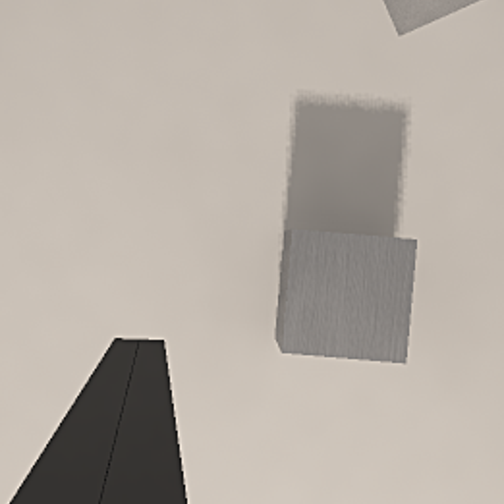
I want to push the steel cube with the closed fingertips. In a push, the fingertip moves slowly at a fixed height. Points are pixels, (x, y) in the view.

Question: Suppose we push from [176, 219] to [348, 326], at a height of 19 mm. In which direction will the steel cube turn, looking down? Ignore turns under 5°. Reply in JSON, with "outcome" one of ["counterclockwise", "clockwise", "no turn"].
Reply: {"outcome": "counterclockwise"}
